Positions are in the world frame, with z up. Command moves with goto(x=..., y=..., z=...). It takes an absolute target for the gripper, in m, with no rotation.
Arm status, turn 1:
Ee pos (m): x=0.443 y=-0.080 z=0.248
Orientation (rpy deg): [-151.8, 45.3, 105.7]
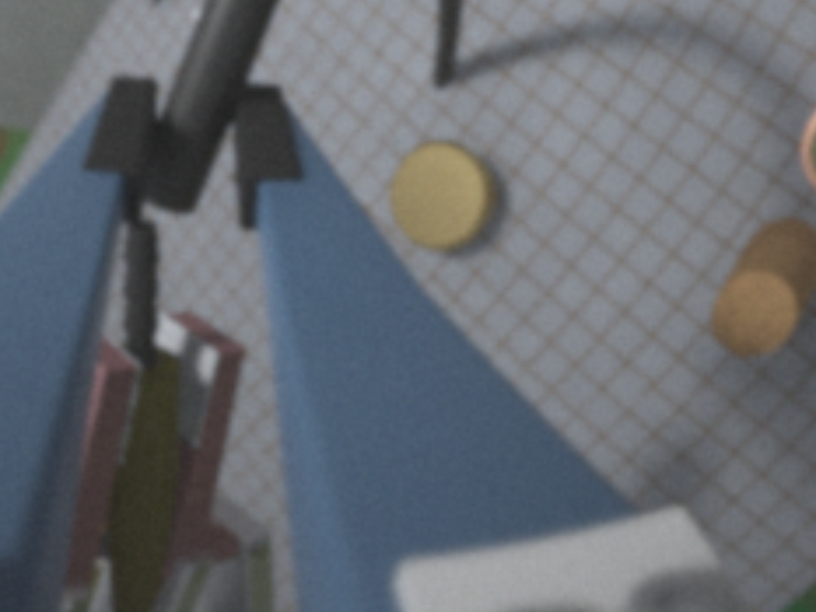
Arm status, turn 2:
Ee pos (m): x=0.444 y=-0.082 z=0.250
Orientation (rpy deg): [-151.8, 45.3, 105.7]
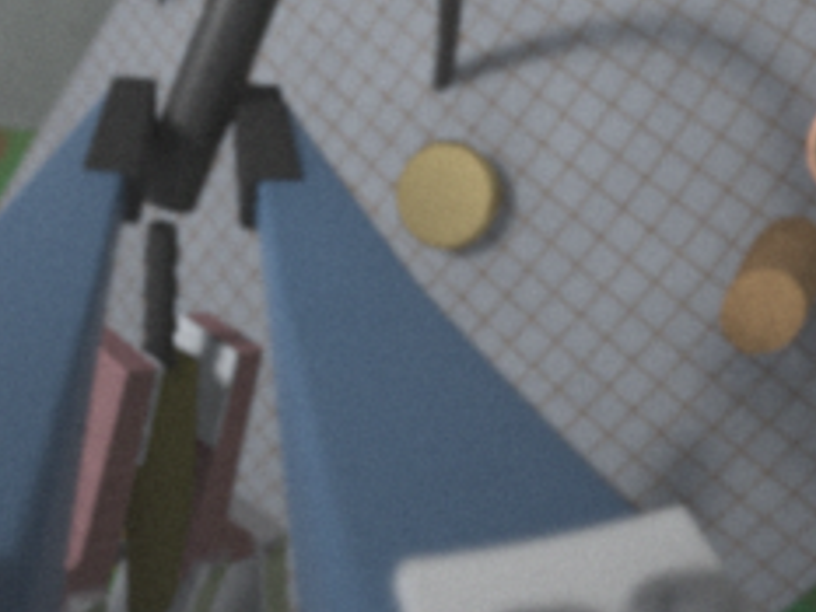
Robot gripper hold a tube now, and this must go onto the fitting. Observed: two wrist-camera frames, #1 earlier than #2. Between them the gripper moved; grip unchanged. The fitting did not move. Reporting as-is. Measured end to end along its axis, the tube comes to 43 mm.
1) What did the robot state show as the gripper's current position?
x=0.444 y=-0.082 z=0.250

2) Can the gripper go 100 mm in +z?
goto(x=0.444, y=-0.082, z=0.350)
